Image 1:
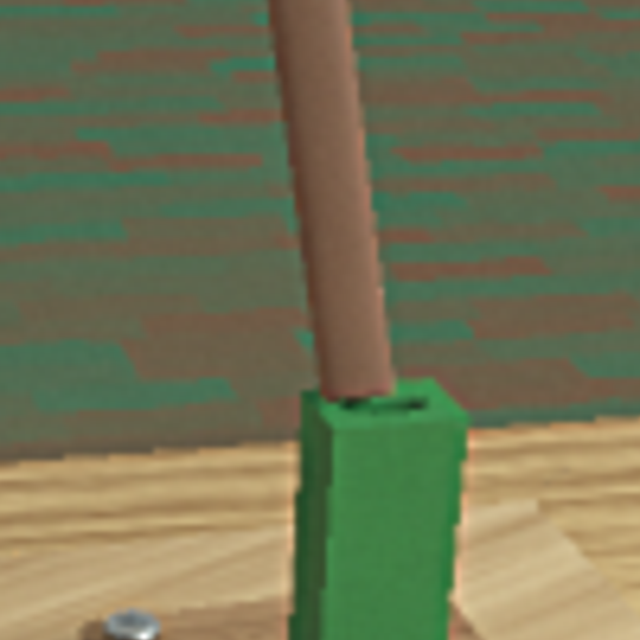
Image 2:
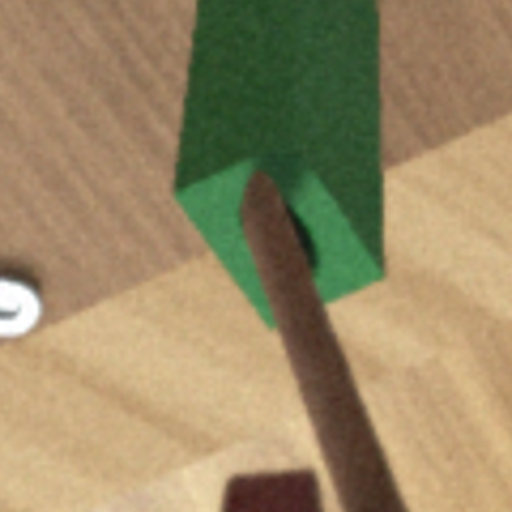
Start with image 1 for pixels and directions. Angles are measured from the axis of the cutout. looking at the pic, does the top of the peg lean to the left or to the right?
left

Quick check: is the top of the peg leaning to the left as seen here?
Yes.

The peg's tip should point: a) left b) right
a

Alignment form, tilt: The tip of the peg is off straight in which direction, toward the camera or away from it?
The tip is off straight by 12° toward the camera.

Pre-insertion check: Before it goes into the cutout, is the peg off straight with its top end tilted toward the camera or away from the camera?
Its top end is tilted 12° away from the camera.

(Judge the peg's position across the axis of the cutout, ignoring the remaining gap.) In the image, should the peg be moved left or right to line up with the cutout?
Right

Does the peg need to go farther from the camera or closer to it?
Farther from the camera, by 1.0 mm.

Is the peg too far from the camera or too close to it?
Too close to the camera, by 1.0 mm.

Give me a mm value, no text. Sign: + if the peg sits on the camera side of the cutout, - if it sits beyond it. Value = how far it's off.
1.0
